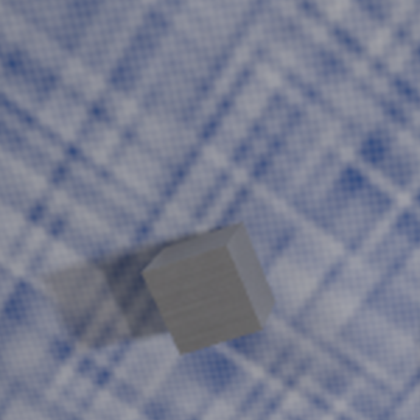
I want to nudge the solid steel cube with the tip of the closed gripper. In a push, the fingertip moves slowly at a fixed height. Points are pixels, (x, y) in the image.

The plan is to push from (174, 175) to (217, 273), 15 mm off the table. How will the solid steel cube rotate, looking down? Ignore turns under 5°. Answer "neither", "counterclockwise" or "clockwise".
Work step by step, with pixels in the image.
In the image, it goes mostly down.
The center of mass is at (212, 287). Projected to the push's height, it's at (208, 292).
The push's line passes right of the center of mass.
Pushing down, right of the center of mass, turns it clockwise.
Answer: clockwise
